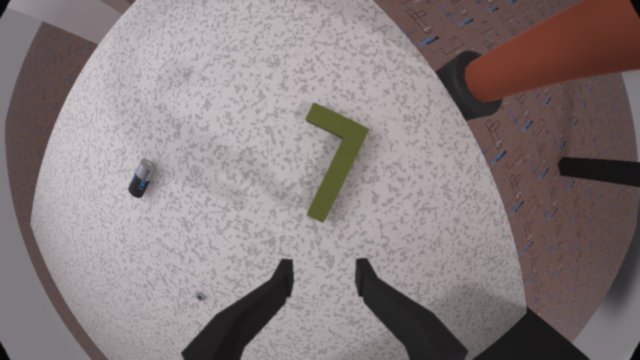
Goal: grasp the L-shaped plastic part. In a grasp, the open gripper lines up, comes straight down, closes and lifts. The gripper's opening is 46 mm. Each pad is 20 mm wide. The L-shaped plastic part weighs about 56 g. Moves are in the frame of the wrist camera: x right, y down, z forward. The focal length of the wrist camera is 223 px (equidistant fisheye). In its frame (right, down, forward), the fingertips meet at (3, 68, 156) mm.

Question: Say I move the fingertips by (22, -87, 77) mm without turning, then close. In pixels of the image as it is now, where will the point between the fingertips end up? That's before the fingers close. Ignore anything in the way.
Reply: (343, 161)

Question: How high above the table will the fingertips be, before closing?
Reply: 12 mm

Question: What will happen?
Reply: It's held firmly, and lifts cleanly.

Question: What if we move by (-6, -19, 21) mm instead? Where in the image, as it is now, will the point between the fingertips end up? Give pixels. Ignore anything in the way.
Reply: (316, 239)

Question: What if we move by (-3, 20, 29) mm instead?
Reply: (320, 277)

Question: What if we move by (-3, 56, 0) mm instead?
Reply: (320, 329)

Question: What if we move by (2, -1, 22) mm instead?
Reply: (325, 259)
